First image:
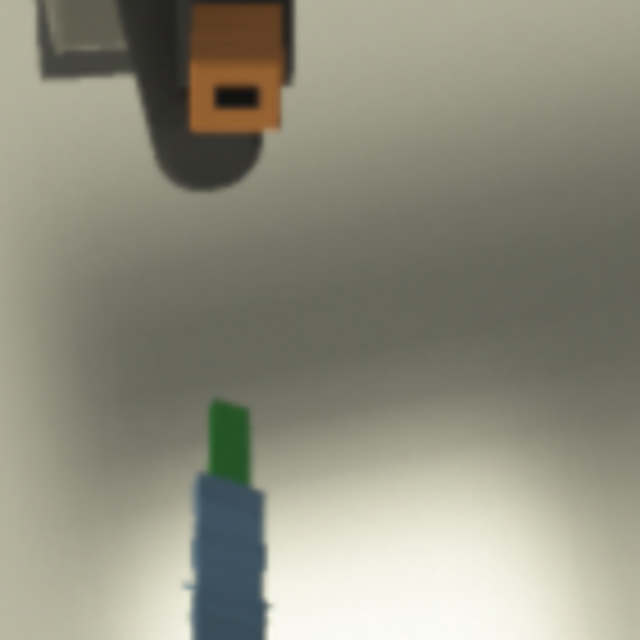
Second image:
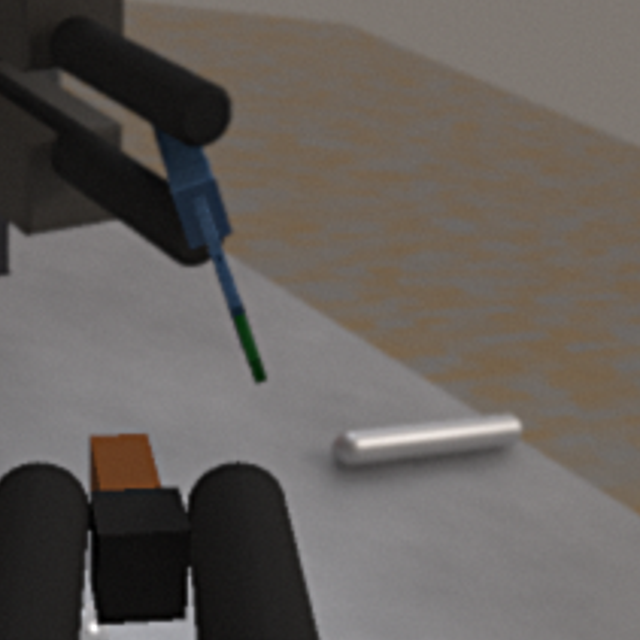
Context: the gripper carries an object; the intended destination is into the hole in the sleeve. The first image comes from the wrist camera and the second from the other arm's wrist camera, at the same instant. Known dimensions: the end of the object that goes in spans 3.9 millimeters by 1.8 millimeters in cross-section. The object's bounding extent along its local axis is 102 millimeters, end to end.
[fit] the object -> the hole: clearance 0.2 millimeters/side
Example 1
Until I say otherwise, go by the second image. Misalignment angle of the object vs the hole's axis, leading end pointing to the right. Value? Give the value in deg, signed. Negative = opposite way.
-2.0
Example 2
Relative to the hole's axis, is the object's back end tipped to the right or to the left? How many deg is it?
2.0 deg right
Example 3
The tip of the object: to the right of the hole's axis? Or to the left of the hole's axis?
Right
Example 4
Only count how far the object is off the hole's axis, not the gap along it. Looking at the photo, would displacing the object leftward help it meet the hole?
Yes
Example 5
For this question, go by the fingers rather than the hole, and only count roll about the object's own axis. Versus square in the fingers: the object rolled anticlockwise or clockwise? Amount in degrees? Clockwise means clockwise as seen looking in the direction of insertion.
19.7 deg clockwise
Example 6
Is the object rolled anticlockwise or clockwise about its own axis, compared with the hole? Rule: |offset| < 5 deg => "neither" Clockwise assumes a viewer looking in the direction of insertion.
Clockwise
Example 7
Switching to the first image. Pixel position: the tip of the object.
[229, 410]
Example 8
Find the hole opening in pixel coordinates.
[236, 97]
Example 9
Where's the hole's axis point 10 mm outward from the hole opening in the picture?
[236, 139]
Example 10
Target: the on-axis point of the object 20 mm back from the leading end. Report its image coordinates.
[229, 529]
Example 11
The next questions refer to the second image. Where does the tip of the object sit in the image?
[257, 371]
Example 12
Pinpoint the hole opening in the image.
[117, 465]
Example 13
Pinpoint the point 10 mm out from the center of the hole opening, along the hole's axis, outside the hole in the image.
[108, 424]
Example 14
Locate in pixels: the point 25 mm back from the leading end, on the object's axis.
[231, 294]
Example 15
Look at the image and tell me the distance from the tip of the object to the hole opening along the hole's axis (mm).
21.7
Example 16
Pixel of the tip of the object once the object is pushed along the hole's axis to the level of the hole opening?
[292, 452]
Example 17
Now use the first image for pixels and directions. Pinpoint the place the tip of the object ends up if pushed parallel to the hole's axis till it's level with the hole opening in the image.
[230, 305]
